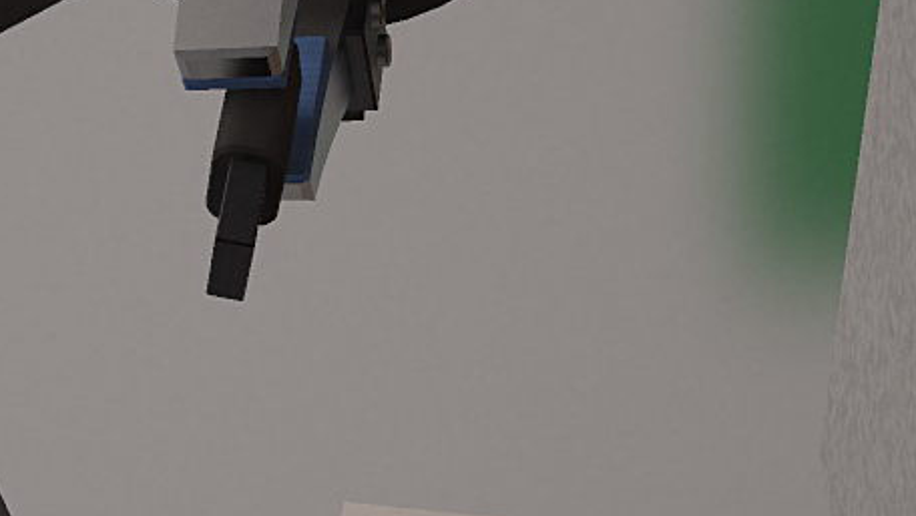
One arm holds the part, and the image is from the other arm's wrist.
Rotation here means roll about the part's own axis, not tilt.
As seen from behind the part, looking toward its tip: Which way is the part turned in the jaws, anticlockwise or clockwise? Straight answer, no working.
Anticlockwise

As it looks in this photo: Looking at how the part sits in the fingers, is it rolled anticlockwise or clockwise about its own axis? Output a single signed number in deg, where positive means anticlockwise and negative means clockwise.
-16.9

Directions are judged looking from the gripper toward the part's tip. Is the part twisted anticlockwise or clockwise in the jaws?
Anticlockwise

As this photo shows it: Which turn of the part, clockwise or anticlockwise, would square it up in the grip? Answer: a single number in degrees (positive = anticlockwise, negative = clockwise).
16.9
